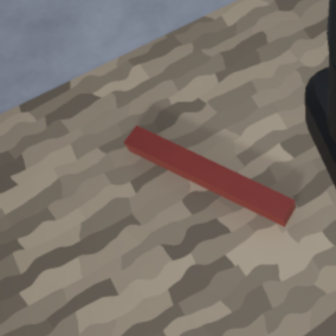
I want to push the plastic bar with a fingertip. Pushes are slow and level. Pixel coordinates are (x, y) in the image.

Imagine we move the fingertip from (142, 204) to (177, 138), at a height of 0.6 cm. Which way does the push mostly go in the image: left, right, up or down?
up

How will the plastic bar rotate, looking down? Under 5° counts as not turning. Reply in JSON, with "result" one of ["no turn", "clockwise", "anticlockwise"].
{"result": "clockwise"}
